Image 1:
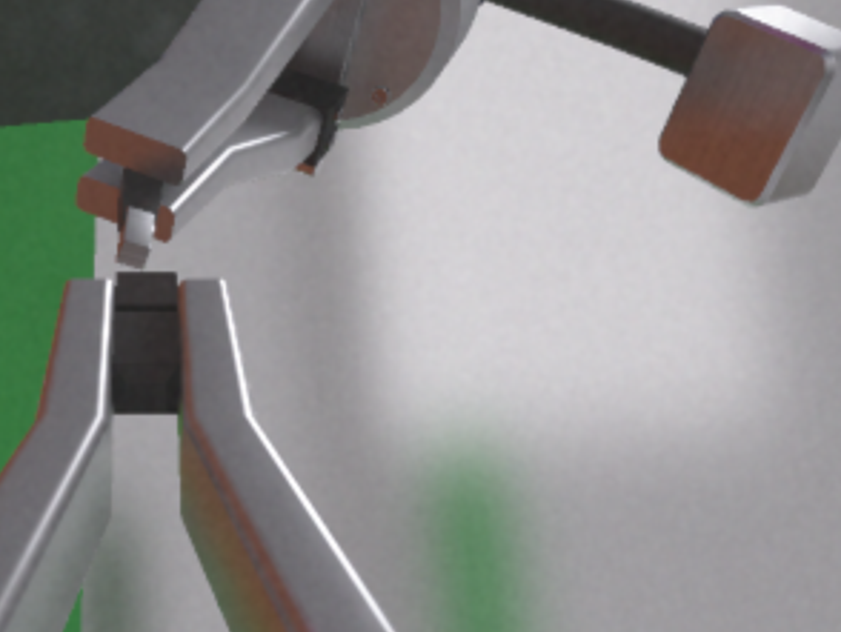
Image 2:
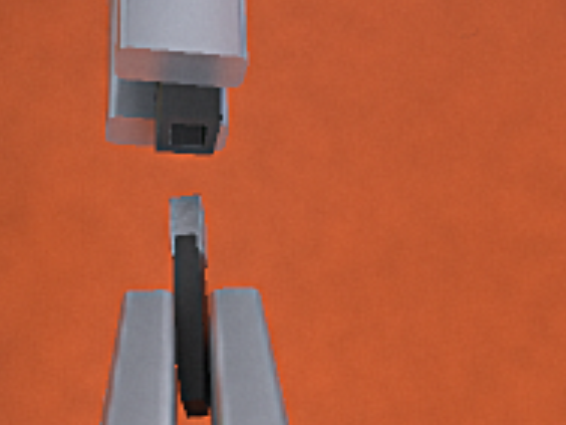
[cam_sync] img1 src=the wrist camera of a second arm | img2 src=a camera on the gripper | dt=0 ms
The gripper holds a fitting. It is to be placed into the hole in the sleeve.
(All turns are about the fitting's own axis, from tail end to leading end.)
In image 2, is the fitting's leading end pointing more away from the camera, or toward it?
away

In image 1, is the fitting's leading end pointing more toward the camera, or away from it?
toward
